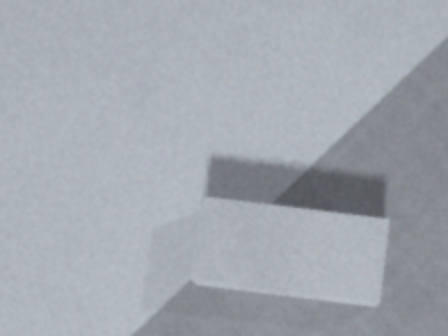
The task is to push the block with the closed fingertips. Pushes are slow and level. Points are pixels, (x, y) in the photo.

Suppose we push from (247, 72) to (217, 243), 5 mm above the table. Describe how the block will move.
It slides, and turns counterclockwise by about 35° (seen from above).
